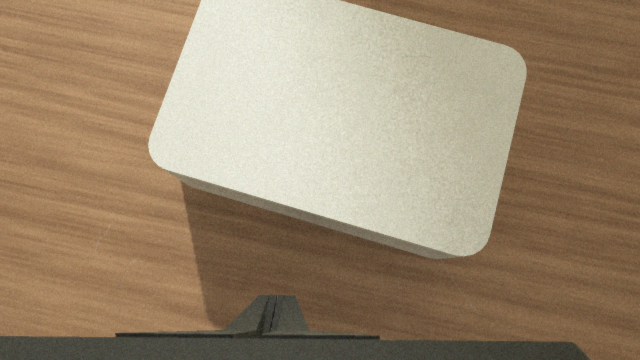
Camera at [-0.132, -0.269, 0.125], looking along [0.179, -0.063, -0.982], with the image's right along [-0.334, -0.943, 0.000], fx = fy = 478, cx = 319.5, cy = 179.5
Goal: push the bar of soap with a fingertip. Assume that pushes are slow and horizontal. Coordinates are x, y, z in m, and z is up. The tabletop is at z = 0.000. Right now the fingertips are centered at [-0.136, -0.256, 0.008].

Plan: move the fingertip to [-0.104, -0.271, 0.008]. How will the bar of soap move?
It slides, and turns clockwise by about 10° (seen from above).
